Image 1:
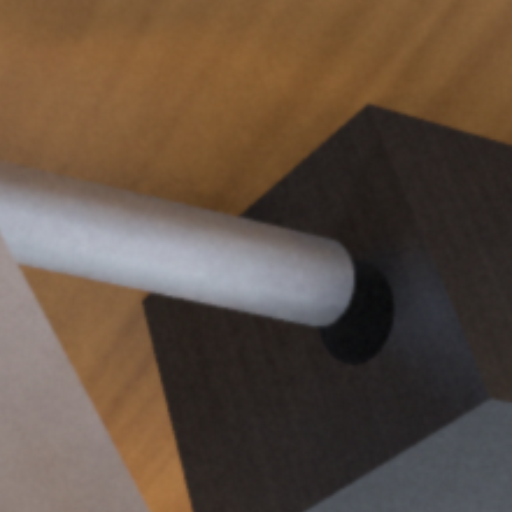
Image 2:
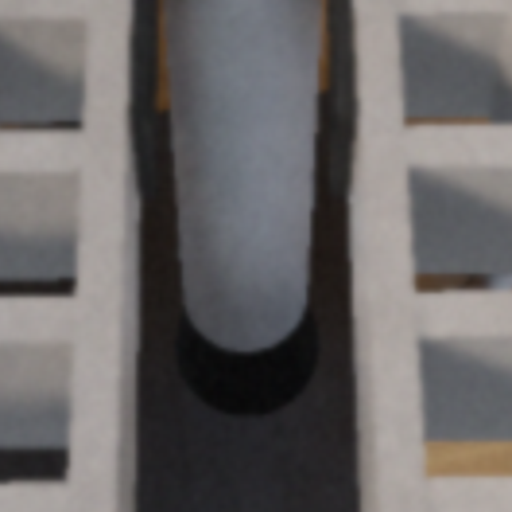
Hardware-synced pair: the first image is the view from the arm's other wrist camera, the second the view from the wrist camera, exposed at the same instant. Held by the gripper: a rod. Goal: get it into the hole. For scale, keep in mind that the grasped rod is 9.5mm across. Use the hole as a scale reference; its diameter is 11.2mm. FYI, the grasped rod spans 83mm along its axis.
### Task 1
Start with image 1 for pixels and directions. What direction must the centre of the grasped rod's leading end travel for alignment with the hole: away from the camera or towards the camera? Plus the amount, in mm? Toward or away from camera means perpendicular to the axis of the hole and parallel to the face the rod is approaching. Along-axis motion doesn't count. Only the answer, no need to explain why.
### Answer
1.6 mm towards
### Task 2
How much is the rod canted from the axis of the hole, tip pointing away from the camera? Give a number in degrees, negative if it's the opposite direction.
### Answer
0
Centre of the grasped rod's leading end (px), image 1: [321, 282]
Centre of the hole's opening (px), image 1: [354, 312]
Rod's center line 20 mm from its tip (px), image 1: [170, 248]
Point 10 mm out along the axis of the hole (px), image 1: [281, 296]
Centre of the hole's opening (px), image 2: [247, 343]
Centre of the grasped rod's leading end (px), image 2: [245, 289]
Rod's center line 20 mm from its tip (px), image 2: [244, 184]
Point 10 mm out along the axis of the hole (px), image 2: [247, 296]
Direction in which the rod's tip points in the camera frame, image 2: [0.00, 0.59, 0.81]
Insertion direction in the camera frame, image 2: [0.00, 0.59, 0.81]
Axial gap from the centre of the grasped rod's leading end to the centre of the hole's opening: 3.7 mm
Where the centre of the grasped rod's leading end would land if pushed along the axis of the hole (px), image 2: [245, 307]
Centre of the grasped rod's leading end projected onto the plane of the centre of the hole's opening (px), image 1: [347, 287]
